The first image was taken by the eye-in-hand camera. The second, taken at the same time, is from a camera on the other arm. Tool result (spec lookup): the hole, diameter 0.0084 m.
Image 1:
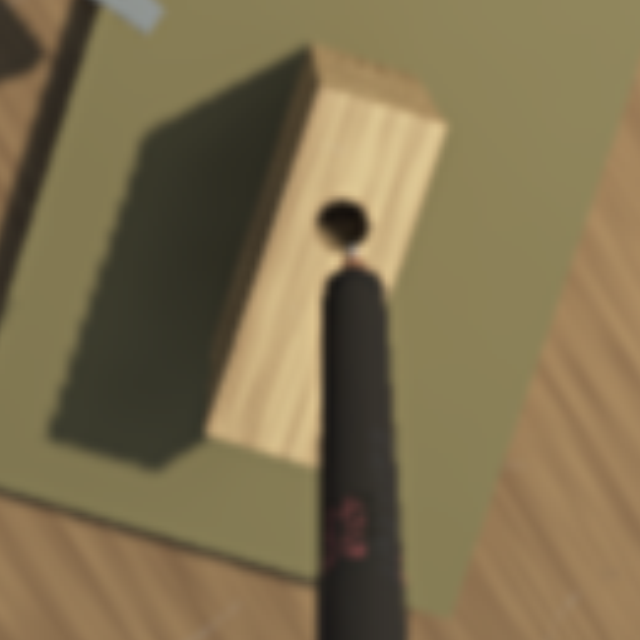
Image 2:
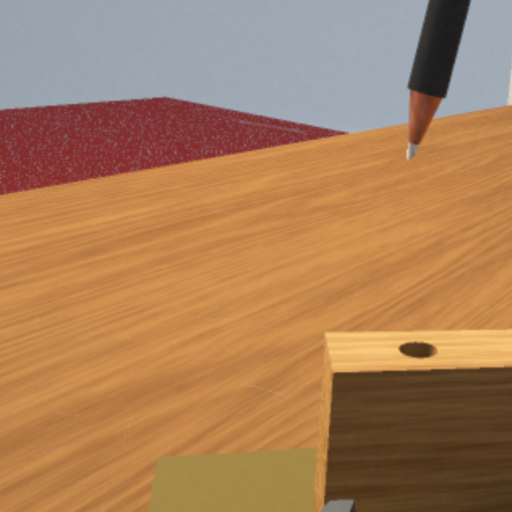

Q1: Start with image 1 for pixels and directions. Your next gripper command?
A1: Tilt the grasped pen's back end 2° to the right and 9° toward the top of the picture, pivoting on its leading end. Move the grasped pen 0.5 mm to the right and 6.5 mm toward the bottom of the picture. Then push it straight in.
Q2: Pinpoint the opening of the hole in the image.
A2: (342, 225)
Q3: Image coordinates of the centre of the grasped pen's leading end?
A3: (353, 250)
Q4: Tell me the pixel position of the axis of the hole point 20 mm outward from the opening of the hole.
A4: (349, 258)
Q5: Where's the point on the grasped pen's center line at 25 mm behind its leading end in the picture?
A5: (355, 336)
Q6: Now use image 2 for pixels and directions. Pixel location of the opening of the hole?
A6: (418, 349)
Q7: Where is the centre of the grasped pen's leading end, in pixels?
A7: (409, 159)
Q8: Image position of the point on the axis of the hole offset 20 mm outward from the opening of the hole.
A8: (426, 262)
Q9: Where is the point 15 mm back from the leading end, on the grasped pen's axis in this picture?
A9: (428, 86)
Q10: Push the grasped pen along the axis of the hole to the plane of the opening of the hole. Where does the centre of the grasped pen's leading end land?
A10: (392, 355)
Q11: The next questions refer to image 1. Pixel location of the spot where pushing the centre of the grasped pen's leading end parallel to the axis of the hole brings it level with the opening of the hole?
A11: (338, 182)
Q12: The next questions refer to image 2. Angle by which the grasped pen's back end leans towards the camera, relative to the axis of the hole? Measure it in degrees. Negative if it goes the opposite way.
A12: -3
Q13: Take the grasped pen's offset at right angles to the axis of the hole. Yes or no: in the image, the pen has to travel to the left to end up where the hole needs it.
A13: No
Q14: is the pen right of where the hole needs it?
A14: no
